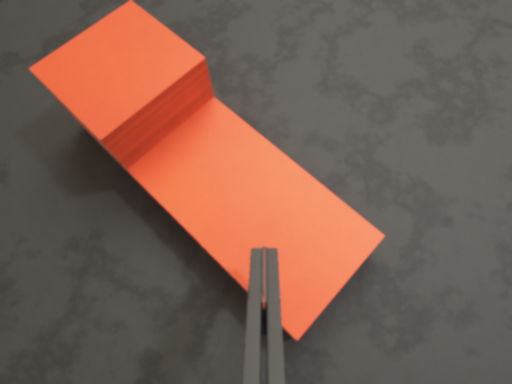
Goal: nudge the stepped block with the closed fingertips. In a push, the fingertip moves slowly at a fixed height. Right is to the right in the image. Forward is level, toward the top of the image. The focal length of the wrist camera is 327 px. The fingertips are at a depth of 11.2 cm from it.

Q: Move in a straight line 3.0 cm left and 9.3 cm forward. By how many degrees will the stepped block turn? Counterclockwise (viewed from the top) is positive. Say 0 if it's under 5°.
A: 11
